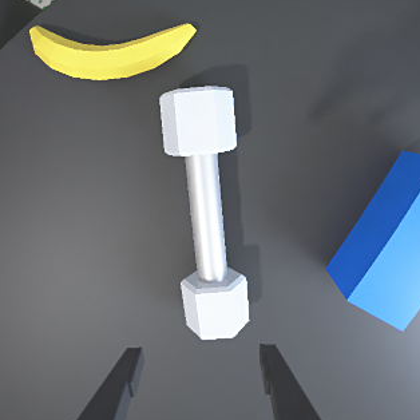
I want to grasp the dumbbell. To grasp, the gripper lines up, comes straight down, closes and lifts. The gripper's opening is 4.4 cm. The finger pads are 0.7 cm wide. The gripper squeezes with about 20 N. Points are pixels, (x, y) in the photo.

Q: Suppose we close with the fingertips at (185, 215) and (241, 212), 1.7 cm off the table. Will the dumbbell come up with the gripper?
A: Yes.
